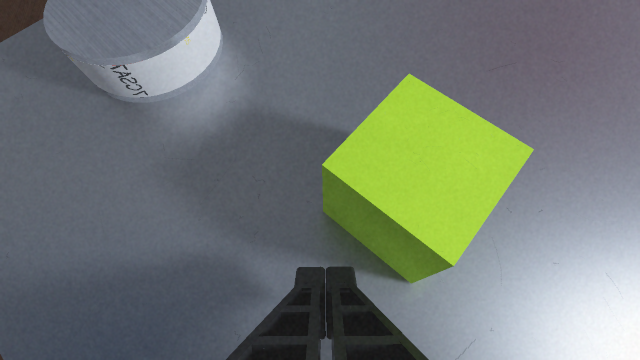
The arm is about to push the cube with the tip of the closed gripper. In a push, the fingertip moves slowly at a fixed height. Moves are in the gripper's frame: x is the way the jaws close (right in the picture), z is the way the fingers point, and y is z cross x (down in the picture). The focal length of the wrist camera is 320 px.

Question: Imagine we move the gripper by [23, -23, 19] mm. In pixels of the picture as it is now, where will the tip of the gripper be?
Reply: [382, 211]

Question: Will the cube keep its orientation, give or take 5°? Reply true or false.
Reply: true
